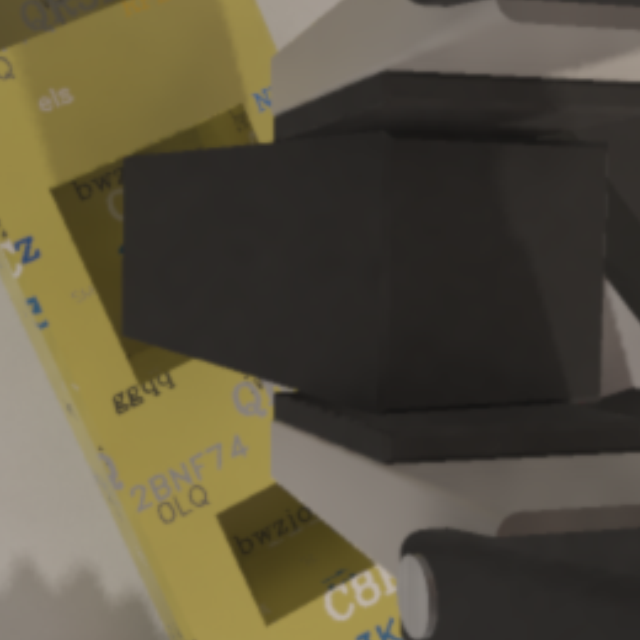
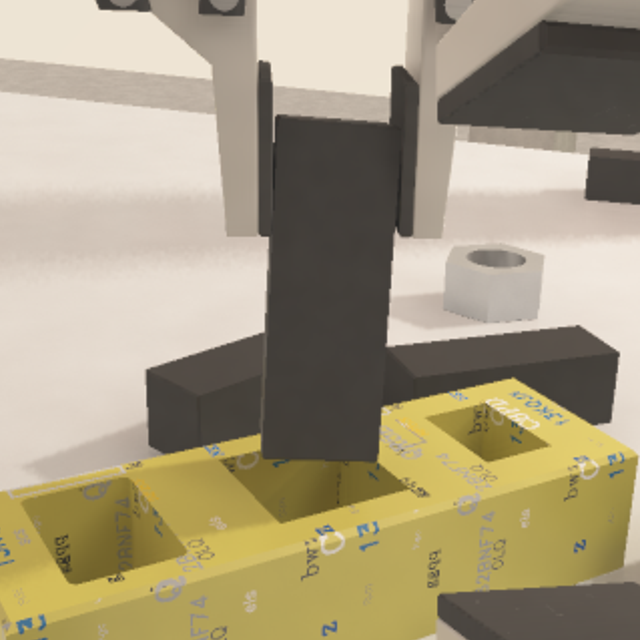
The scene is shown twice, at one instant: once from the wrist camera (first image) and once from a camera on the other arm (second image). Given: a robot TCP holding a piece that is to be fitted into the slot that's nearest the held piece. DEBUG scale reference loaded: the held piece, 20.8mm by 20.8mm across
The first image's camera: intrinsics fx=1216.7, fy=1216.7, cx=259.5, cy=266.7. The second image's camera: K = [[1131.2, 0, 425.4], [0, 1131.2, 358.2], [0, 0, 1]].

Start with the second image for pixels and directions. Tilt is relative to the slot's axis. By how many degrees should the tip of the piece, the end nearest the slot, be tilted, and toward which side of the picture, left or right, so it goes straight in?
2° to the right
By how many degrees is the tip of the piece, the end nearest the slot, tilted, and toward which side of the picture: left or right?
2° to the left
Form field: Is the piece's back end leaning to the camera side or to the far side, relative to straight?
The back end leans 9° to the far side.
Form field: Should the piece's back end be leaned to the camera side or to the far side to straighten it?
The back end should be leaned 9° to the camera side.
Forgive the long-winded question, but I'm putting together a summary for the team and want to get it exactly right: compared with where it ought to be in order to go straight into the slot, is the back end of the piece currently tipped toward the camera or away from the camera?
Away
